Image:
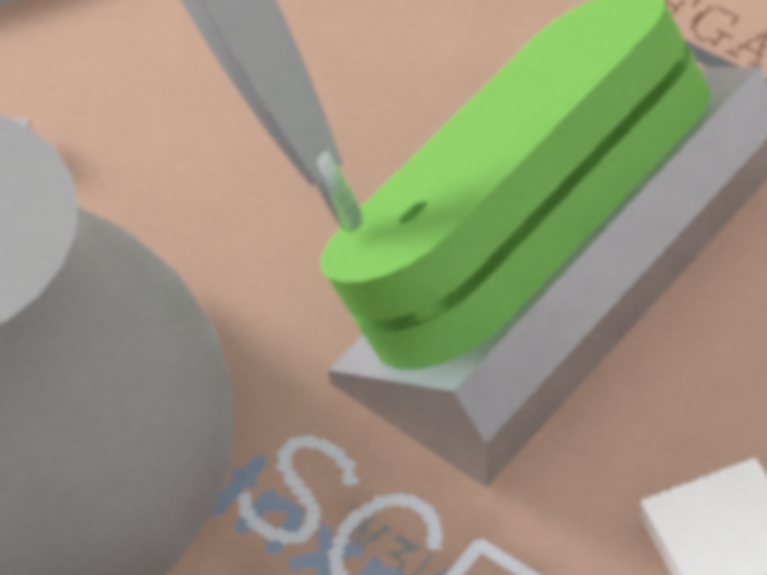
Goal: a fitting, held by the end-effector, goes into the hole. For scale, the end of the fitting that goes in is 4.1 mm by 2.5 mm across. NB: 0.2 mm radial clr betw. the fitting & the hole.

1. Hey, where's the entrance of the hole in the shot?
[412, 211]
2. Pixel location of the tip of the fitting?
[355, 227]
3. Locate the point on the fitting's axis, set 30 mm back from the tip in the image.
[249, 35]
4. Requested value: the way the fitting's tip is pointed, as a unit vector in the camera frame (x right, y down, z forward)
[0.47, 0.80, 0.37]
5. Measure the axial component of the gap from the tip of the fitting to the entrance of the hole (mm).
1.6 mm
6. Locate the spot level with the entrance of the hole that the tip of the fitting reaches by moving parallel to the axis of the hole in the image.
[361, 236]
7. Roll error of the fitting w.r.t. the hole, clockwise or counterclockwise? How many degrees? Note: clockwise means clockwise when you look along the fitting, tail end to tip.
Can't tell exactly from this view: probably between 23° clockwise and 13° counterclockwise. A closer look or another angle would help.
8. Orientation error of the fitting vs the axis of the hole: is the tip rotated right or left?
Left
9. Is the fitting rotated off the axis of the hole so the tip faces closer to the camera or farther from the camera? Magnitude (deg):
Closer, 1°
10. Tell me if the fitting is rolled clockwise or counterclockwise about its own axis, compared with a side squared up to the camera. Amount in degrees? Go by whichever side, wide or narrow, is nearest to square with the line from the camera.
Unclear from this view: somewhere between 28° counterclockwise and 63° counterclockwise. A closer look or another angle would help.
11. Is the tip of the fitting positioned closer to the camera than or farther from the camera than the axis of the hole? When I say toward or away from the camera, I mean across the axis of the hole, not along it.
Farther
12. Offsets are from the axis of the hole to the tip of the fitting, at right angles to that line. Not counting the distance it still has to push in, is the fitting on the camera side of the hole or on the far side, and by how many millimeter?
On the far side, 1.5 mm.
